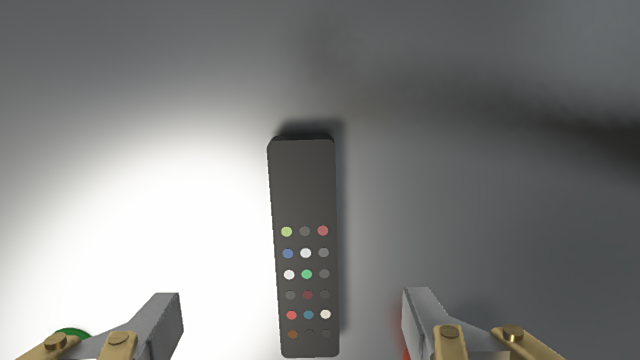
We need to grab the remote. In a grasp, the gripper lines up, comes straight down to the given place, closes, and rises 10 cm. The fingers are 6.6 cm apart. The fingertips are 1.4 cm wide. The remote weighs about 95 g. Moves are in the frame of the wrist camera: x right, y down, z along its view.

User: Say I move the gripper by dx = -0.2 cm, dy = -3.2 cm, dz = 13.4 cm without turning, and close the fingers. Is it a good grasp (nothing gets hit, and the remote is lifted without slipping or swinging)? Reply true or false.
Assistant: false

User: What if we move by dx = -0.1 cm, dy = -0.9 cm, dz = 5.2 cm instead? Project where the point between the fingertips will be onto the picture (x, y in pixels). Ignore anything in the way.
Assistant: (298, 249)

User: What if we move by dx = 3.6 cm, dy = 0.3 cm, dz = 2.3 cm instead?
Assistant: (398, 298)

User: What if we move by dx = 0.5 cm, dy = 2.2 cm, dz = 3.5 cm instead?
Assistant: (311, 339)

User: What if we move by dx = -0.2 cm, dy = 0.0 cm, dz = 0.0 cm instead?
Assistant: (286, 309)

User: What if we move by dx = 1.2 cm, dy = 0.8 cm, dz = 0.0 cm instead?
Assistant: (332, 334)

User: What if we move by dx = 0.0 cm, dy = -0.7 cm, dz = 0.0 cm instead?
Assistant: (292, 285)

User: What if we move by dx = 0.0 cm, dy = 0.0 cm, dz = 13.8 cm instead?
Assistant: (306, 241)

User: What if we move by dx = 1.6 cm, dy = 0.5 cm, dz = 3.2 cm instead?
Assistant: (339, 296)
